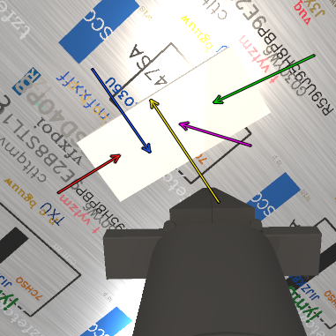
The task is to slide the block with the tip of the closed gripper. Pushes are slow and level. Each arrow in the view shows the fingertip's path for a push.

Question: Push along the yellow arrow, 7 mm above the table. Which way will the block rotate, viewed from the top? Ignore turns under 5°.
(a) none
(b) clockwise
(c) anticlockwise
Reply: b
